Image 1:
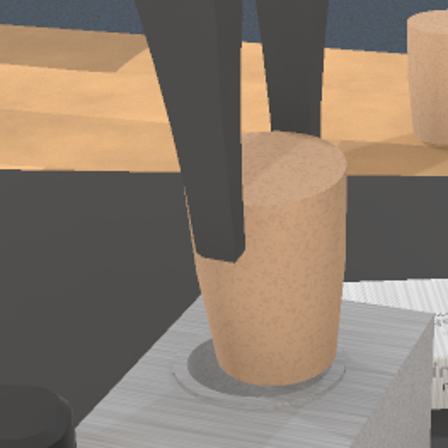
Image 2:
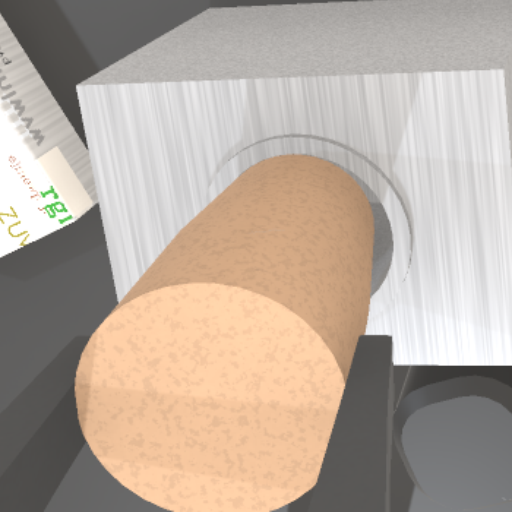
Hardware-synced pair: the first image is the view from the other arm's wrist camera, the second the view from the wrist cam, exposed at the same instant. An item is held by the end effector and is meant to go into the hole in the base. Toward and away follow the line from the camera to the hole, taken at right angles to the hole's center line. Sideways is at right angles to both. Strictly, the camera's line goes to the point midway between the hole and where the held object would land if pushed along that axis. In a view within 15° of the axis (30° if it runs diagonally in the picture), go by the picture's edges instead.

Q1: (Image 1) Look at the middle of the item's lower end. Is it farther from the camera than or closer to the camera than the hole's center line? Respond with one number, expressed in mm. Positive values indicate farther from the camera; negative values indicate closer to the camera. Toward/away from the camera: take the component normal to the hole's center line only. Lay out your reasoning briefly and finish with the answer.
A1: Image 1: leading end at (276, 352), hole at (259, 361)
Image 2: leading end at (298, 225), hole at (304, 238)
Let g be the gap along the axis, d the offset away from image 1's camera, and s the offset to the right in image 1
s ≈ 3.6 mm
In image 1 it looks 1.9 mm out along the axis: 0.88 g + 0.47 d = 1.9
In image 2 it looks -2.0 mm across the axis (right is positive): -0.52 d - 0.85 s = -2.0
Solving: g = 3.2 mm, d = -2.0 mm
Final answer: -2.0

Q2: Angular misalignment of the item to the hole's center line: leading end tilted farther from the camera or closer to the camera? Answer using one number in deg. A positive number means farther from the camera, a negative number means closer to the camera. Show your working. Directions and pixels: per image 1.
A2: Leading end at (276, 352)
30 mm back along its center line: (268, 222)
If it were straight, that would be at (274, 215)
The difference has a component of 5.8 px closer to the camera
At about 2.01 px/mm, that's 5.8 / 2.01 = 2.9 mm
Its back end leans asin(2.9 / 30) = 6° that way, so its leading end points farther from the camera
Final answer: 6

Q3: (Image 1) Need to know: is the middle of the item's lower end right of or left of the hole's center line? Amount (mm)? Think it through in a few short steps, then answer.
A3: Leading end at (276, 352), hole at (259, 361)
Gap along the axis ≈ 3.2 mm
Pushed straight in, it lands at (276, 366)
Its miss has a component of 17.5 px right
Scale that way ≈ 4.85 px/mm
Offset = 17.5 / 4.85 = 3.6 mm
Final answer: Right, 3.6 mm

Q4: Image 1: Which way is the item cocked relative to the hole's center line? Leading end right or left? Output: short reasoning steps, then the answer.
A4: Leading end at (276, 352)
30 mm back along its center line: (268, 222)
If it were straight, that would be at (274, 215)
The difference has a component of 6.8 px left
At about 5.13 px/mm, that's 6.8 / 5.13 = 1.3 mm
Its back end leans asin(1.3 / 30) = 2° that way, so its leading end points right
Final answer: Right
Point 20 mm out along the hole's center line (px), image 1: (257, 273)
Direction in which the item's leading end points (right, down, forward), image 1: [0.06, 0.83, 0.56]
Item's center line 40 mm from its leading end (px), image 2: (217, 394)
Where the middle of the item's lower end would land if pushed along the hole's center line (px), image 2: (304, 215)

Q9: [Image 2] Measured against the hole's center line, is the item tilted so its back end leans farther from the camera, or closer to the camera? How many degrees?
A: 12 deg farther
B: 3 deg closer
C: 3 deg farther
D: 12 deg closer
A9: B

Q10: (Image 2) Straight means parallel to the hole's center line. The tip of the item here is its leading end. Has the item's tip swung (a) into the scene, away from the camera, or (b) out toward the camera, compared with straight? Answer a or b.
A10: a
